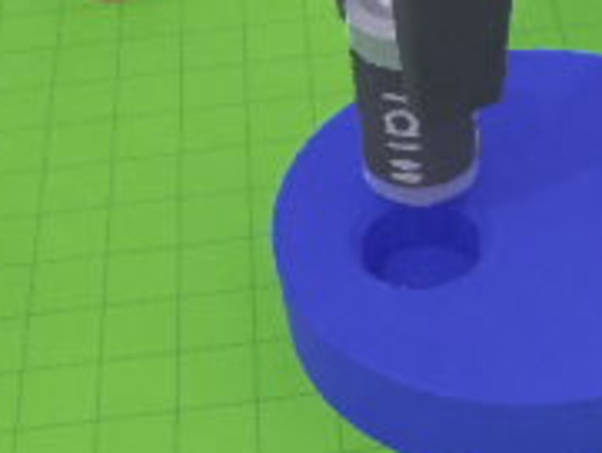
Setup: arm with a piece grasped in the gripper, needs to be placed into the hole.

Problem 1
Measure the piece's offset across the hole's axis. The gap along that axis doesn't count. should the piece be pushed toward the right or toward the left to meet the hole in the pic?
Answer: toward the left
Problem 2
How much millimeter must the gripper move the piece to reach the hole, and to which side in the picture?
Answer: 1.4 mm to the left
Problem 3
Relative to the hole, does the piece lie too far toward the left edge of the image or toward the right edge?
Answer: It lies too far toward the right edge.
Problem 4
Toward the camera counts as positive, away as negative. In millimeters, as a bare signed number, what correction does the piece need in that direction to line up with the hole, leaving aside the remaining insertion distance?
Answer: 14.2
